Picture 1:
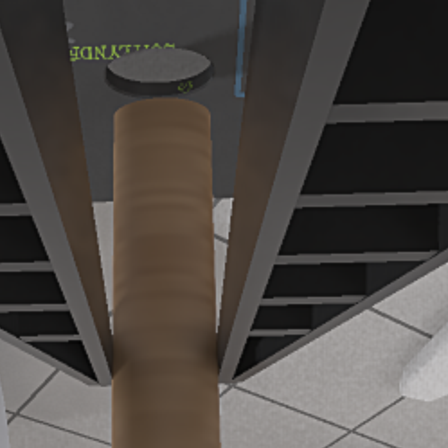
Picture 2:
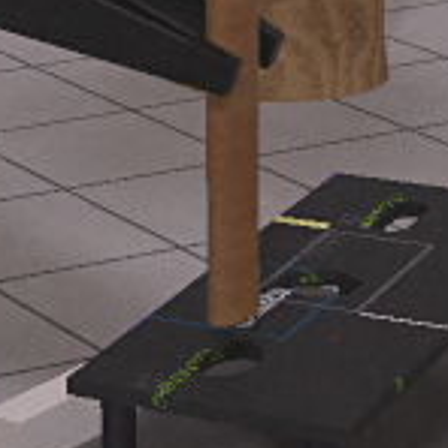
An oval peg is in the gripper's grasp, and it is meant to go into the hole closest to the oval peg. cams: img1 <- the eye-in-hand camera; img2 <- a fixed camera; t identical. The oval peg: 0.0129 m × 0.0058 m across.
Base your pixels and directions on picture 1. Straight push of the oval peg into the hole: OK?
Yes. It's lined up and straight, so push it straight in.
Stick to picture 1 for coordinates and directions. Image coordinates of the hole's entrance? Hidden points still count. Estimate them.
[159, 73]
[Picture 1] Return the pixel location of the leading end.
[161, 116]
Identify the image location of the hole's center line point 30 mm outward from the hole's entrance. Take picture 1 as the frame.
[162, 253]
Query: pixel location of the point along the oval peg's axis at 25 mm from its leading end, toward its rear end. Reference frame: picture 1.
[163, 268]
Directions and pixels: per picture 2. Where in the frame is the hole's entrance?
[229, 358]
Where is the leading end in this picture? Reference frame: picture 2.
[233, 312]
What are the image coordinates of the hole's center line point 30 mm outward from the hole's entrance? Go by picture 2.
[228, 156]
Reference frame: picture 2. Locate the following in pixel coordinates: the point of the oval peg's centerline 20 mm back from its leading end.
[232, 177]
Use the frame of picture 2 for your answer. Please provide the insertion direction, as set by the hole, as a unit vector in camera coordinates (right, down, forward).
[0.04, 0.98, 0.18]
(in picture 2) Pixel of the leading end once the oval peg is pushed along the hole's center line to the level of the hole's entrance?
[234, 358]
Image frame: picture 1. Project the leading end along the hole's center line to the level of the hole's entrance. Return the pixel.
[161, 77]
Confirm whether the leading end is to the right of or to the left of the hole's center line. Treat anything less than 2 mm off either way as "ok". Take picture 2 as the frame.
ok
